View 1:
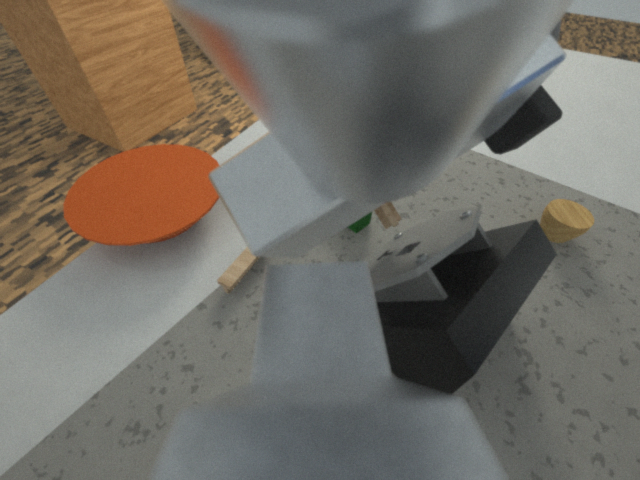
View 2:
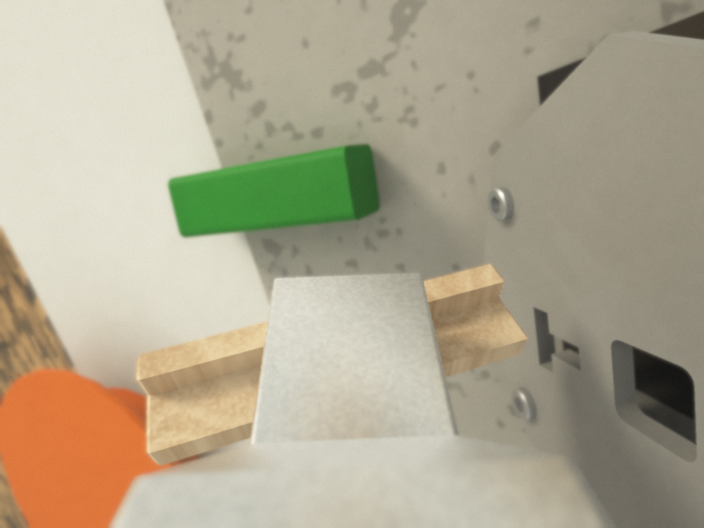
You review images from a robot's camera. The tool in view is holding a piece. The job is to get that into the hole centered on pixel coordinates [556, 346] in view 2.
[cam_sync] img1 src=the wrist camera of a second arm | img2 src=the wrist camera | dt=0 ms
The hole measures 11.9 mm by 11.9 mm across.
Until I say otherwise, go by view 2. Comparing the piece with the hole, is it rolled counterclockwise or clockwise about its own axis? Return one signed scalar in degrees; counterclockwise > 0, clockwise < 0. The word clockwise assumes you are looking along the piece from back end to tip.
-34

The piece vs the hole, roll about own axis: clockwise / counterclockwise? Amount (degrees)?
clockwise, 34°

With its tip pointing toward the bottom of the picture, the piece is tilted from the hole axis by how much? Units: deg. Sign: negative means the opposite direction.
-1

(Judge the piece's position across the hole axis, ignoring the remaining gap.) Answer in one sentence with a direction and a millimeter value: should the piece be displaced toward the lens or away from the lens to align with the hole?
It should be displaced 12.0 mm away from the lens.

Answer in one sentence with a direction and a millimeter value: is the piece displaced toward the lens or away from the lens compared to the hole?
It is displaced 12.0 mm toward the lens.

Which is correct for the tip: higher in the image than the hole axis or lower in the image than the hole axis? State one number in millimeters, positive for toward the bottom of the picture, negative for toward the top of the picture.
-7.0

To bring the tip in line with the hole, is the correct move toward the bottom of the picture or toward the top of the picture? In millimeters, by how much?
down, 7.0 mm

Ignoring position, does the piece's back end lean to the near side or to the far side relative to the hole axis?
near side
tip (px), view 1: [394, 224]
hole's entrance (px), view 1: [386, 254]
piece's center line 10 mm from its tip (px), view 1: [386, 211]
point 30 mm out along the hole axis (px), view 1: [361, 214]
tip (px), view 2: [506, 315]
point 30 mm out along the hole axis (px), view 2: [398, 391]
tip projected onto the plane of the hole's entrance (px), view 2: [581, 295]
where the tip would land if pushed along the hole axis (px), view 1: [405, 242]
